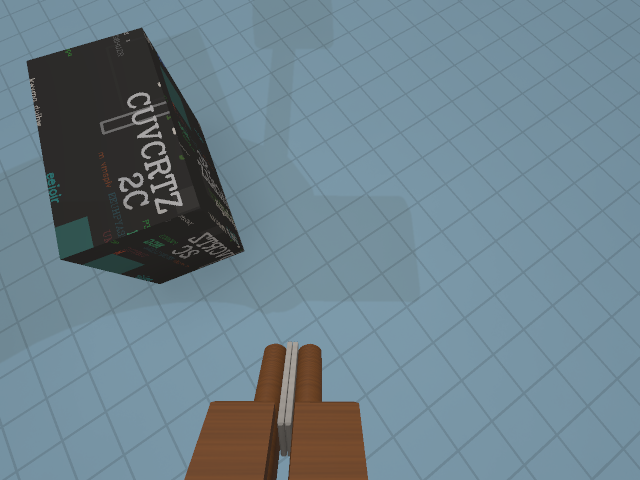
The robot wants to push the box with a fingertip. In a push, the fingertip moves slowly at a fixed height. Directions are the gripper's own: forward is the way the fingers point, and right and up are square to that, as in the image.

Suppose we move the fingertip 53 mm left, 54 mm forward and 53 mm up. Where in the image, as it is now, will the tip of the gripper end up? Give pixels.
[186, 186]

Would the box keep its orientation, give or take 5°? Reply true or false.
false

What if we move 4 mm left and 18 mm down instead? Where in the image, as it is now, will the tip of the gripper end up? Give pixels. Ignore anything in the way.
[287, 384]

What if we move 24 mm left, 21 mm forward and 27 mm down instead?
[252, 357]

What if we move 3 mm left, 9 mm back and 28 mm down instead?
[288, 419]

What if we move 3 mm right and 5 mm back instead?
[301, 368]

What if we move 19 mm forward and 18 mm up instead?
[295, 293]
